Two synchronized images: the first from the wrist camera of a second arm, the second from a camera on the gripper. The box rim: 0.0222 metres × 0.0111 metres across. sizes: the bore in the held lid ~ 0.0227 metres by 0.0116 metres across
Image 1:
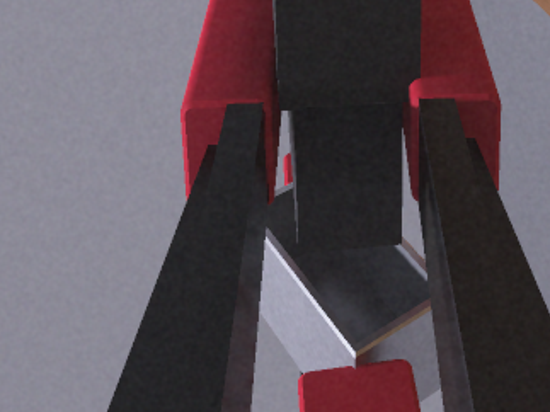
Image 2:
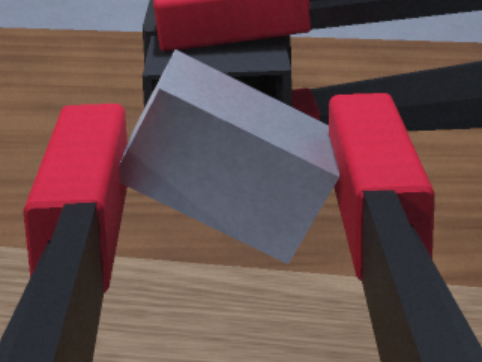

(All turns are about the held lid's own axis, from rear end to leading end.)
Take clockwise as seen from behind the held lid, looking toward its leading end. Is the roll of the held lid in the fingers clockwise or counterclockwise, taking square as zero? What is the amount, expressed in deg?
clockwise, 28°
